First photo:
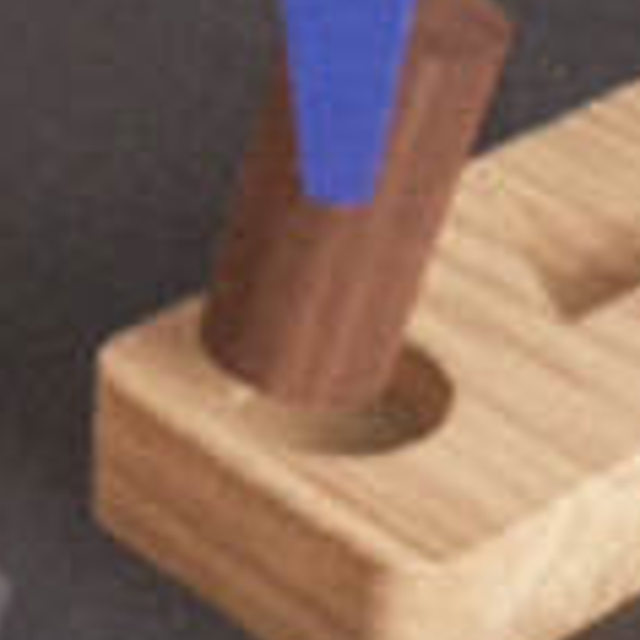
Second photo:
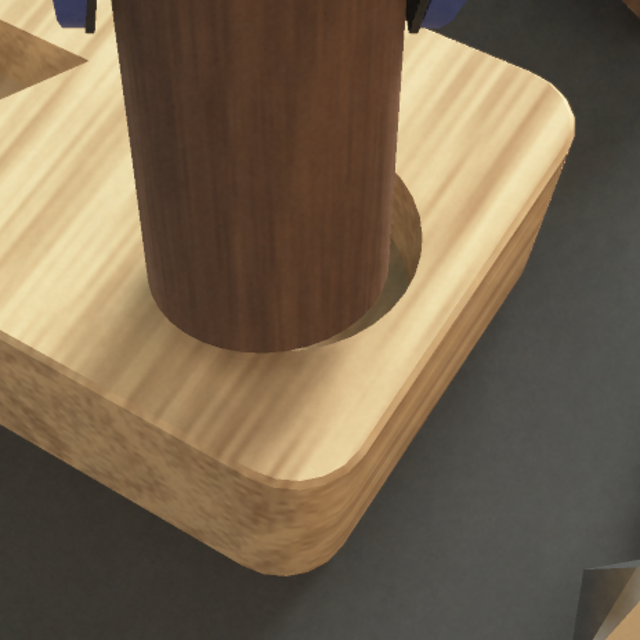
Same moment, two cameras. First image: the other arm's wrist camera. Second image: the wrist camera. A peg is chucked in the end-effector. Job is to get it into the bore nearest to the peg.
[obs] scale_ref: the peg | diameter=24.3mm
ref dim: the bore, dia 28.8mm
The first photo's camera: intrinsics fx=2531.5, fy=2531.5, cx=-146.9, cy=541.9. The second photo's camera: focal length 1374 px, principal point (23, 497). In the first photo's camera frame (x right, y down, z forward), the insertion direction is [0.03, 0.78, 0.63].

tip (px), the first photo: (293, 348)
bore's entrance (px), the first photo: (335, 387)
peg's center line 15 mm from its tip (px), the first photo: (326, 246)
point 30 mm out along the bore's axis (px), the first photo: (357, 175)
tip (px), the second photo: (266, 262)
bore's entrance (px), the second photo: (282, 234)
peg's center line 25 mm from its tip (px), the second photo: (259, 60)
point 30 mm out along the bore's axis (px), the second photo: (302, 27)
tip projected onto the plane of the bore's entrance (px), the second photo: (264, 280)
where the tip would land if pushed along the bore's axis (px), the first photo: (291, 370)
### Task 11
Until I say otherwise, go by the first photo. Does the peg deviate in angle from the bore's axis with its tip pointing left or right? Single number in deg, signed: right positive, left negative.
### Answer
-10
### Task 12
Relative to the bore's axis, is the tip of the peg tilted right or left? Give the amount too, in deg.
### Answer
left, 10°
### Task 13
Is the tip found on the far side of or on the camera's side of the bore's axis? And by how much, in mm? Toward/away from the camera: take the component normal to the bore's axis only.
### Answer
far side, 2.9 mm
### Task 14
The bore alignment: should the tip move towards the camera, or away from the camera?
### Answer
towards
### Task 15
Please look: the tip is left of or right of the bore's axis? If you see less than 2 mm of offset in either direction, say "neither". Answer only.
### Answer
left
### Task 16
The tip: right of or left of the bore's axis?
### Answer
left
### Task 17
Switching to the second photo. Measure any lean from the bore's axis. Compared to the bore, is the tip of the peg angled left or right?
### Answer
Right.
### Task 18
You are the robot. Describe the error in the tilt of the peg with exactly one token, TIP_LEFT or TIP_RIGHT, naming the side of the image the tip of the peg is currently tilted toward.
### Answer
TIP_RIGHT
